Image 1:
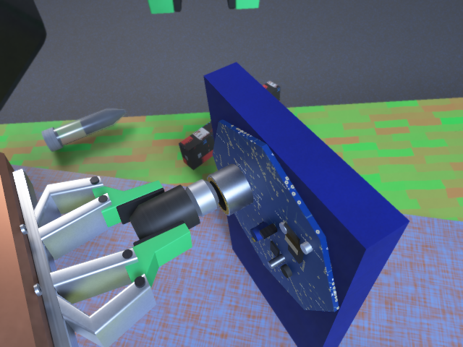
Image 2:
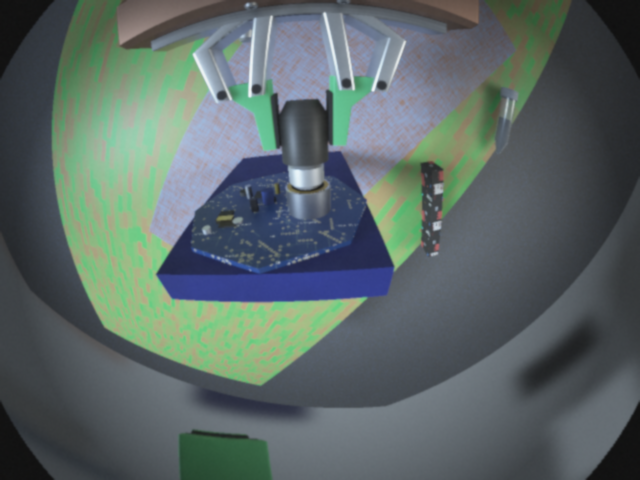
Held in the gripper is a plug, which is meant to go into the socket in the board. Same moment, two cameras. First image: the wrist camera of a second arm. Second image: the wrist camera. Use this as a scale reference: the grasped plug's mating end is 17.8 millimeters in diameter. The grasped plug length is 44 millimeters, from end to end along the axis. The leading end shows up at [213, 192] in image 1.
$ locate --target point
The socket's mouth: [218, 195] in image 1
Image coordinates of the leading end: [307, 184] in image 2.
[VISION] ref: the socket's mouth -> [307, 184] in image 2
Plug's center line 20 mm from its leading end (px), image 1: [179, 209]
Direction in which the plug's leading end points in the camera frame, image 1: [0.86, -0.44, 0.26]
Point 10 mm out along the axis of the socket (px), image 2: [306, 167]
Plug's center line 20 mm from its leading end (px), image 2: [304, 148]
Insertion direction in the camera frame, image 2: [0.03, 0.80, 0.60]
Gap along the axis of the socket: 2.3 mm
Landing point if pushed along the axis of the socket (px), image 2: [307, 188]
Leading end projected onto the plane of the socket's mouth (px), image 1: [217, 190]

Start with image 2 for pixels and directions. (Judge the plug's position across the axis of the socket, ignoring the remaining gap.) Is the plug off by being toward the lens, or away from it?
Toward the lens, 5.6 mm.

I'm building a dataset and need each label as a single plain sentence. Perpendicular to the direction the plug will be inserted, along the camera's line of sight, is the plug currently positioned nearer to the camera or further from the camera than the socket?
It is positioned nearer to the camera.

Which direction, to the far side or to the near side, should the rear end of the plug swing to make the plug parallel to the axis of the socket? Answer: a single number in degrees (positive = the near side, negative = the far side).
0

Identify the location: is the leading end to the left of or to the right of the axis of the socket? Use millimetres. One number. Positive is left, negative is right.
0.4
